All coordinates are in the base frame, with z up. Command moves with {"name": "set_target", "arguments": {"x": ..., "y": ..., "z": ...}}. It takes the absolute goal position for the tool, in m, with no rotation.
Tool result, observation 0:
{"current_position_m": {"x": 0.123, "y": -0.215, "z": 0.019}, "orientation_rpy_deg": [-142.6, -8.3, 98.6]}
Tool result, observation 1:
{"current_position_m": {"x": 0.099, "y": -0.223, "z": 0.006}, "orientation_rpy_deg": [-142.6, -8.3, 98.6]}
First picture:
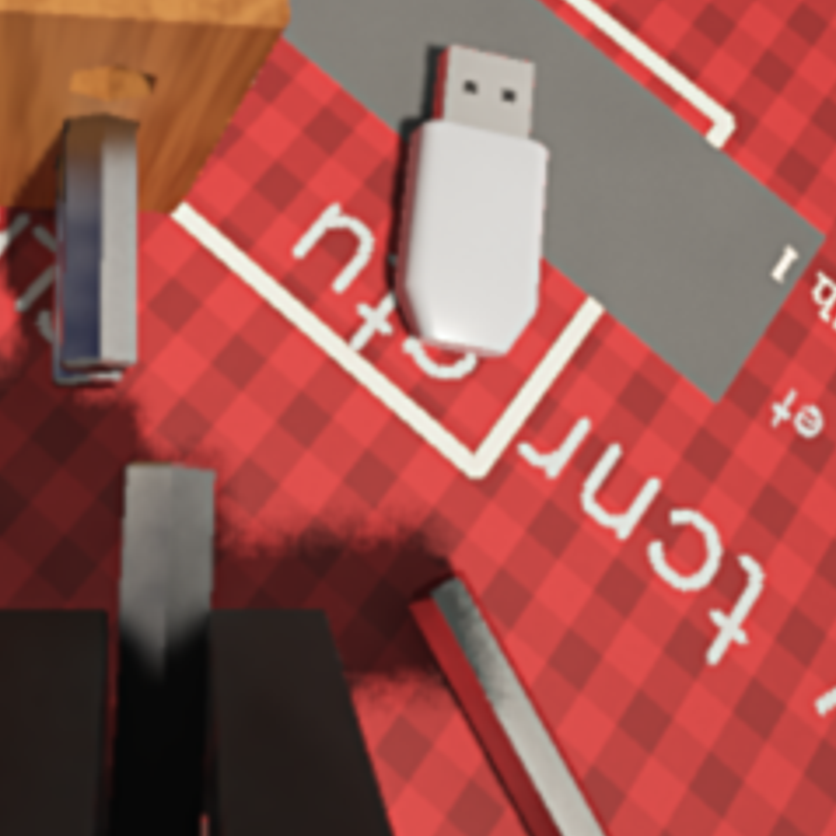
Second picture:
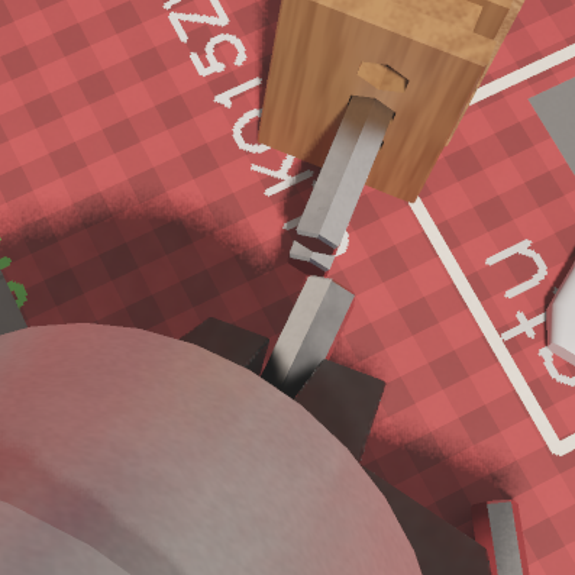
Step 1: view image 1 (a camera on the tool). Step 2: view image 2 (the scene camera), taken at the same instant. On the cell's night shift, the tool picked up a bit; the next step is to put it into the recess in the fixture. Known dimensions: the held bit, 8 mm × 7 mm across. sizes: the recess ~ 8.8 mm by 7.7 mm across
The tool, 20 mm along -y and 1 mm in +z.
{"name": "set_target", "arguments": {"x": 0.099, "y": -0.243, "z": 0.007}}
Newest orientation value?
[-142.6, -8.3, 98.6]
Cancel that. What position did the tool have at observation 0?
{"x": 0.123, "y": -0.215, "z": 0.019}
